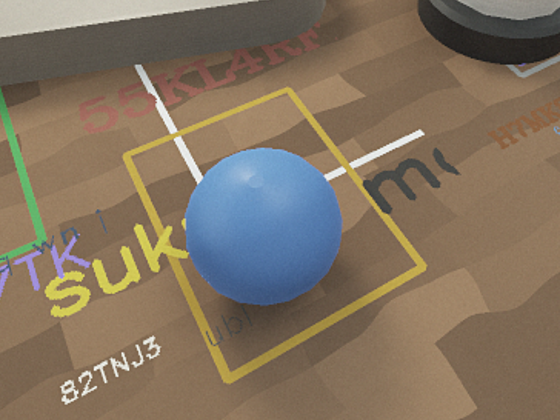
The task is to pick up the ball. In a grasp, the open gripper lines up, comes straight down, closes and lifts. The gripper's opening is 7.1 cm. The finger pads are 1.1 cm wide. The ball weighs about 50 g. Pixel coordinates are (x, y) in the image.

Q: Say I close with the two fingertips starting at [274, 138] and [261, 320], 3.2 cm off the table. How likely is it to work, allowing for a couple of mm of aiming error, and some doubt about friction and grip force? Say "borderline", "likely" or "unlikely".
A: likely
